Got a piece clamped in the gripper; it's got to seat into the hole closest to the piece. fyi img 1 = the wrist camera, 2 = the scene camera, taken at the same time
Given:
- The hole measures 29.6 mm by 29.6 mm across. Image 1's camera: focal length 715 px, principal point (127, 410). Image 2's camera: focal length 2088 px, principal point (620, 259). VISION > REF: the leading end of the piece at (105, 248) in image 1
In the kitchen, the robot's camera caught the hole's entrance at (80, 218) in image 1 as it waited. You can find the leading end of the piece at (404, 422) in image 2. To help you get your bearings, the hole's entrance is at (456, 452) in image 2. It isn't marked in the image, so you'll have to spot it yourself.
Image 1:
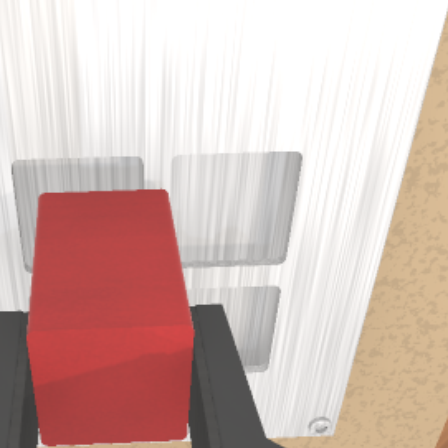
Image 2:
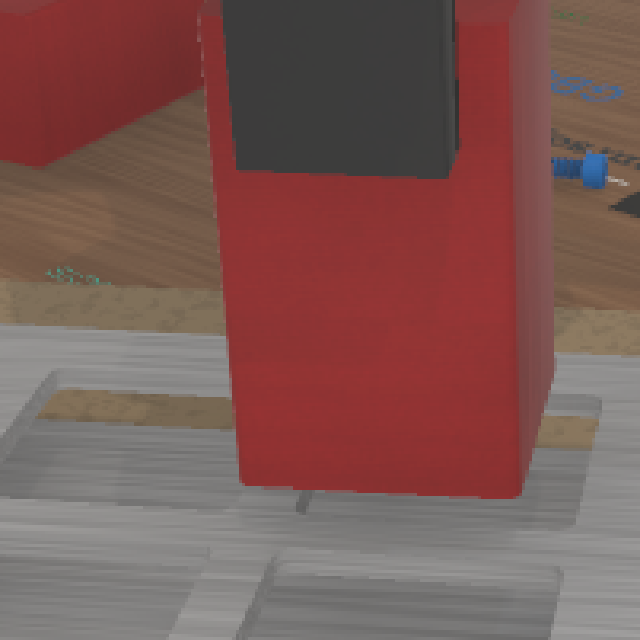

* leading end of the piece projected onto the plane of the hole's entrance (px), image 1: (105, 233)
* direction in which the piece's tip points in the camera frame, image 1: [-0.05, -0.70, 0.72]
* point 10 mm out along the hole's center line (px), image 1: (80, 240)

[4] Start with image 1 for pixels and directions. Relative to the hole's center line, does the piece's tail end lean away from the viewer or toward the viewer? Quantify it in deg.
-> 0°
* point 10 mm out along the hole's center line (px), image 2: (453, 370)

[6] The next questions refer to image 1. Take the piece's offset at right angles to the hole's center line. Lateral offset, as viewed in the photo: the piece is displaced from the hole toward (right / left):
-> Right

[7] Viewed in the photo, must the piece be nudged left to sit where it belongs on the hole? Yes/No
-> Yes
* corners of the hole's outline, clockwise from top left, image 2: (352, 381), (604, 395), (573, 531), (291, 515)
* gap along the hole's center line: 6.5 mm

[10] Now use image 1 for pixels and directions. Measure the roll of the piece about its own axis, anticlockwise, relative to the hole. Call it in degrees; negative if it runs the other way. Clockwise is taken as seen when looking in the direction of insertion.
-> 0
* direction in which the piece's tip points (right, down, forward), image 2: [0.00, 0.91, 0.42]

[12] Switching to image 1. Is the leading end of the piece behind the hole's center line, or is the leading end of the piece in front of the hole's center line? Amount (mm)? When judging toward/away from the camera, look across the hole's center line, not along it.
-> behind, 4.2 mm

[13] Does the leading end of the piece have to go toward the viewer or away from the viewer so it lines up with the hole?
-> toward
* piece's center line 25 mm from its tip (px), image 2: (393, 204)
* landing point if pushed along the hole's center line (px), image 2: (407, 475)
